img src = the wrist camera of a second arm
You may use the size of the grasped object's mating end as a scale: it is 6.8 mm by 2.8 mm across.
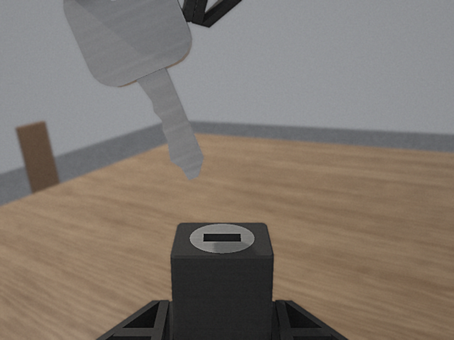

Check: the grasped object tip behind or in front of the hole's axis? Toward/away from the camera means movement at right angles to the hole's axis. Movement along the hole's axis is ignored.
behind
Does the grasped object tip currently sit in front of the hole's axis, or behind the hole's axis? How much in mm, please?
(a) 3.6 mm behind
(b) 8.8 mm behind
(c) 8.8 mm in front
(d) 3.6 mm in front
b
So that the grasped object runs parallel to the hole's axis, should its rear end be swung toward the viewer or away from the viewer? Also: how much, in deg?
toward, 10 degrees
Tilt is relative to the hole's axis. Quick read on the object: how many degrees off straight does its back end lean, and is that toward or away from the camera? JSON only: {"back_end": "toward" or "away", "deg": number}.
{"back_end": "away", "deg": 10}
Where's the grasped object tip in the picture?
[194, 177]
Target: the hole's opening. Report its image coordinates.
[222, 237]
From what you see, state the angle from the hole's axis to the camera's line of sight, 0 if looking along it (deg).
63 degrees
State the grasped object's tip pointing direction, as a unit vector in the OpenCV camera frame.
[0.38, 0.92, 0.13]
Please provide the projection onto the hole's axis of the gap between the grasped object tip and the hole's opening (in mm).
9.7 mm
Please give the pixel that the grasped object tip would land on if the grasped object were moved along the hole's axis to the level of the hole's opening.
[195, 219]
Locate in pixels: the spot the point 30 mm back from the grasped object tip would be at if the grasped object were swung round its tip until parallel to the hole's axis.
[191, 27]
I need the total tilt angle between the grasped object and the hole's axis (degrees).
24 degrees
